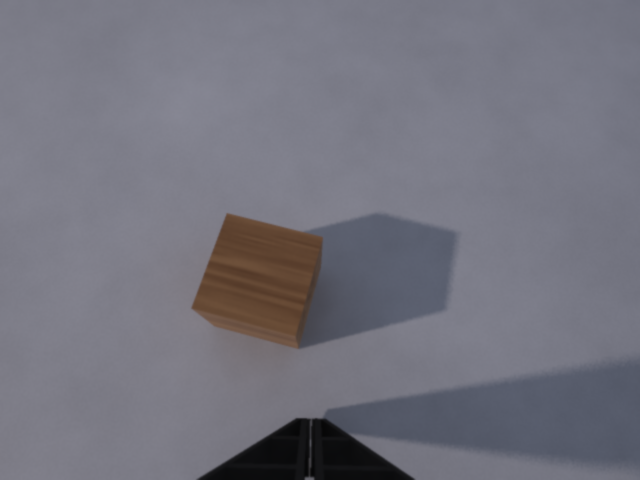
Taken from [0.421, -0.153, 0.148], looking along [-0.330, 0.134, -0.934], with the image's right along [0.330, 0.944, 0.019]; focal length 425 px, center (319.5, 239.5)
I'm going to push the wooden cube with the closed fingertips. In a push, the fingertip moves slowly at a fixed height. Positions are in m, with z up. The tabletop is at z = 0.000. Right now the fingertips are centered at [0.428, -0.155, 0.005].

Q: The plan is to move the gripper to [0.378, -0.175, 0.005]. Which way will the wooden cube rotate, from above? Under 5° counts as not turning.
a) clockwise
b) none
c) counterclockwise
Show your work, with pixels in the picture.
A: The push goes from [310, 427] to [209, 298].
In the picture, it goes mostly up.
The center of mass is at [264, 284]. Projected to the push's height, it's at [267, 292].
The push's line passes left of the center of mass.
Pushing up, left of the center of mass, turns it clockwise.
Answer: a

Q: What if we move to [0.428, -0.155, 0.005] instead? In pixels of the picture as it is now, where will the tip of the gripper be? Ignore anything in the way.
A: [312, 426]
